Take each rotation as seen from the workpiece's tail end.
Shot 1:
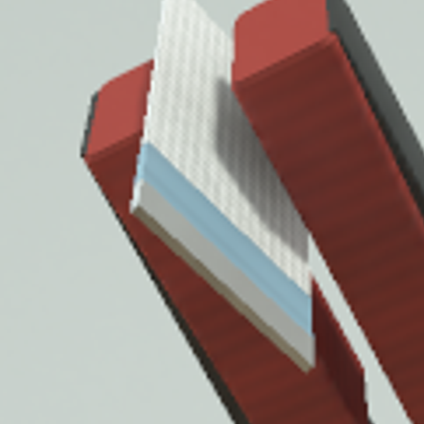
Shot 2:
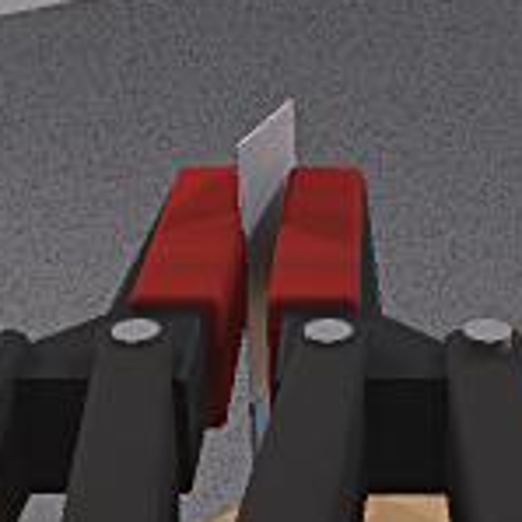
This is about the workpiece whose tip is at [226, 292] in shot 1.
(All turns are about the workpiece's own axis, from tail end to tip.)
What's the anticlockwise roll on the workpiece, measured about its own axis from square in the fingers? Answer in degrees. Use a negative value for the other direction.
-16
